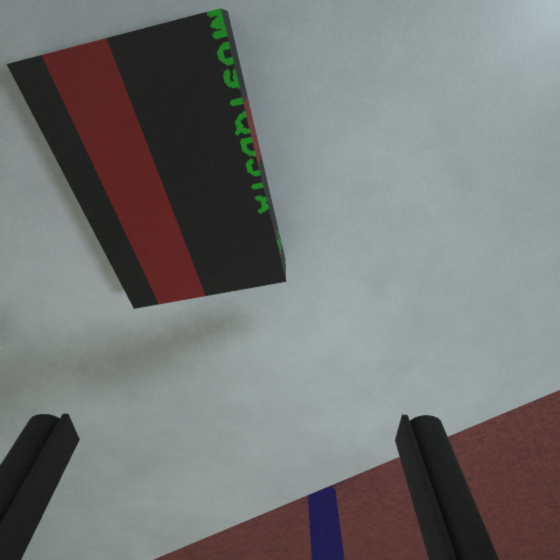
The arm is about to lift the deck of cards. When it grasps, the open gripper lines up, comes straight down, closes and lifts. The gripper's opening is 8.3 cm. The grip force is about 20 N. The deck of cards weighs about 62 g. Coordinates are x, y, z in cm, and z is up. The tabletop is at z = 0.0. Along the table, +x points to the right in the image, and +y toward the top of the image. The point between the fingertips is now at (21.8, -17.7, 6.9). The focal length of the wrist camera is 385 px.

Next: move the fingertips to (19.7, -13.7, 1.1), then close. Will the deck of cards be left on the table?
No.

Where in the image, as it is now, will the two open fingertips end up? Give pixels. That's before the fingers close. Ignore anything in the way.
(54, 194) and (309, 196)

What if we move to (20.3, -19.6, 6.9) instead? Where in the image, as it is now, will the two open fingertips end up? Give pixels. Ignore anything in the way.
(42, 468) and (336, 468)

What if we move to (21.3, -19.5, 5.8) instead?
(92, 431) and (364, 432)
